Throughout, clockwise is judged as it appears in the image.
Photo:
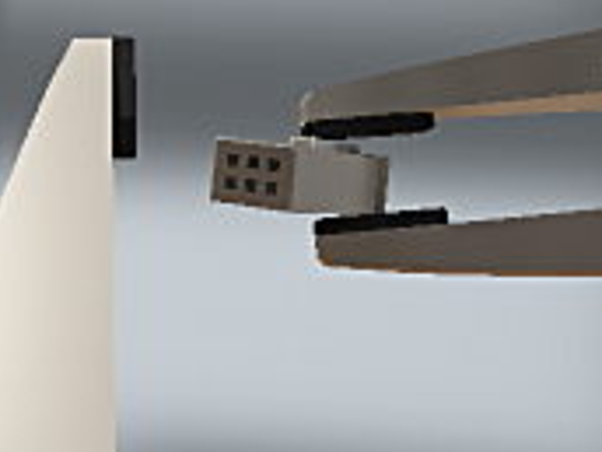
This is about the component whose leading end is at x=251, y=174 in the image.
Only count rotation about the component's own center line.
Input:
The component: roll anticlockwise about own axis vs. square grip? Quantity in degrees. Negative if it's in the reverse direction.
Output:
-15
